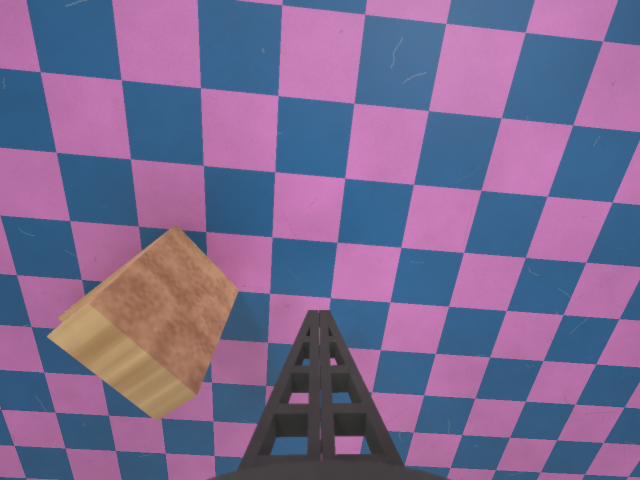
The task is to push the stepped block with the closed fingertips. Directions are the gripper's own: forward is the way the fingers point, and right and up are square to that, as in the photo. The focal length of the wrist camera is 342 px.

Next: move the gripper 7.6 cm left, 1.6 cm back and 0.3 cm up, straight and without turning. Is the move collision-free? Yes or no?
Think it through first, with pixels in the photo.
Path of the gripper's tip: [318, 317] to [95, 339]
Height above the table: 3.8 cm to 5.4 cm
After 3.9 cm, a finger hits the stepped block at [172, 375].
Answer: No
